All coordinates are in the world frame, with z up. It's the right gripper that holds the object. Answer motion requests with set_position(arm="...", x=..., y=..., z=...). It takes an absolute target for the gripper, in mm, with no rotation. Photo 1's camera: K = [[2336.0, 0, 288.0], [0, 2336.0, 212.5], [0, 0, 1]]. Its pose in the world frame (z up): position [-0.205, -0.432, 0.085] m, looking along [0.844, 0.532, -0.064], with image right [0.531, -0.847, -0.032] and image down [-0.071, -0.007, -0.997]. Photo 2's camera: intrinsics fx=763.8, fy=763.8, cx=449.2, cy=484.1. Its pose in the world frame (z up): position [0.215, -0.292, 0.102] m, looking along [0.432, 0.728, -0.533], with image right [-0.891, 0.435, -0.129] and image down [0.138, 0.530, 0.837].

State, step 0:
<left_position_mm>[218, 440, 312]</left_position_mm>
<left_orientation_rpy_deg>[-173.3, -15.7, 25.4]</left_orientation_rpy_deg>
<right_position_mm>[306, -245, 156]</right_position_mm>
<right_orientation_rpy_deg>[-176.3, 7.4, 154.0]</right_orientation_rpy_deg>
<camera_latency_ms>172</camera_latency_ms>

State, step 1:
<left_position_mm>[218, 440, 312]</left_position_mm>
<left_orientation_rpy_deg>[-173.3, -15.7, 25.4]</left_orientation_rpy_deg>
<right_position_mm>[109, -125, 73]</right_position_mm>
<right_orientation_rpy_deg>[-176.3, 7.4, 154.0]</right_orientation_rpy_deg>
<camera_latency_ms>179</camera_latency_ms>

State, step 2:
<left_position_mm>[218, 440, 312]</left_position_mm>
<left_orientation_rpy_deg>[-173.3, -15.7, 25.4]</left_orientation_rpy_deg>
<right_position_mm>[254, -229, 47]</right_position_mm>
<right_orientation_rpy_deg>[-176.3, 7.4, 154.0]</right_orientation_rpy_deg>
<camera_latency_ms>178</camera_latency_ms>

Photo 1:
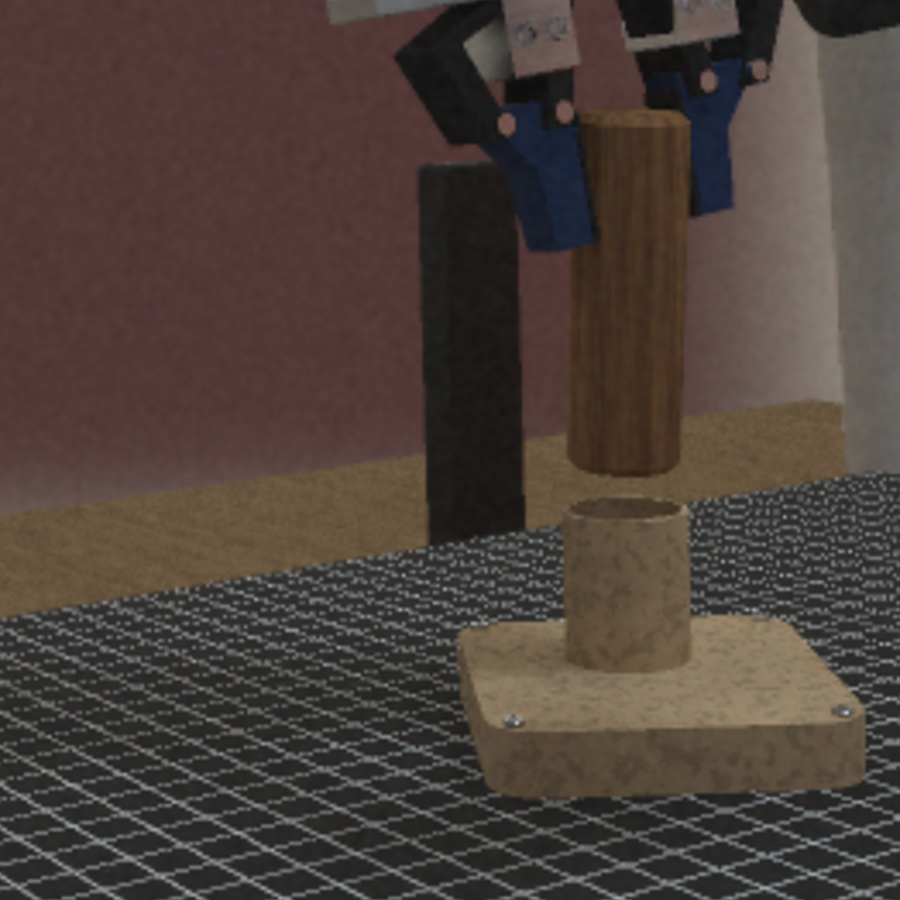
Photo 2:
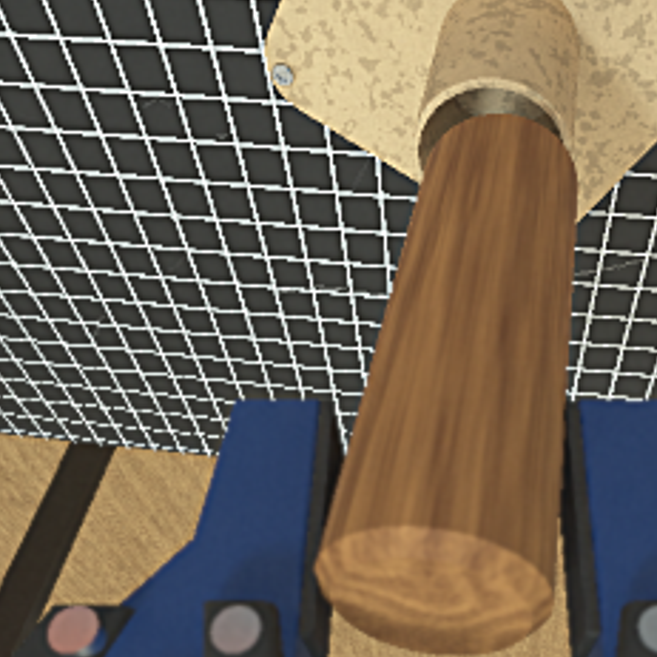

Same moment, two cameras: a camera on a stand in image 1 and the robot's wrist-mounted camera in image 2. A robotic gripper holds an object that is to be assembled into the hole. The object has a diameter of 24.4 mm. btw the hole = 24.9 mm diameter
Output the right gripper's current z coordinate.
47 mm

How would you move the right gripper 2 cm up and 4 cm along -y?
set_position(arm="right", x=254, y=-269, z=67)
